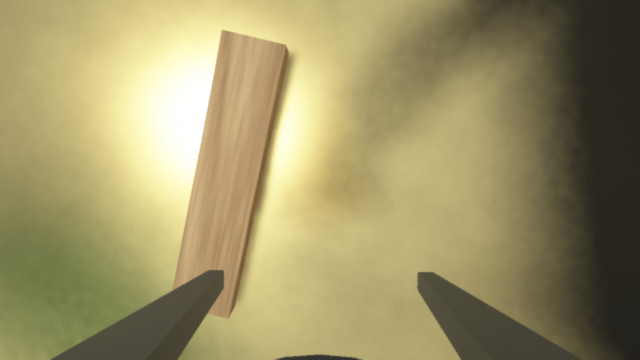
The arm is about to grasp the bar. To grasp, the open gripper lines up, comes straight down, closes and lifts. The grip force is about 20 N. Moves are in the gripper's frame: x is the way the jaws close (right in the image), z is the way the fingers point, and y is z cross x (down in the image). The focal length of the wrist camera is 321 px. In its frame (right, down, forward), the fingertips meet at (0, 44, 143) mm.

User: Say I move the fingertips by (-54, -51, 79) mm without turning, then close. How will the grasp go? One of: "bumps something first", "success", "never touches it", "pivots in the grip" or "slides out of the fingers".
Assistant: success
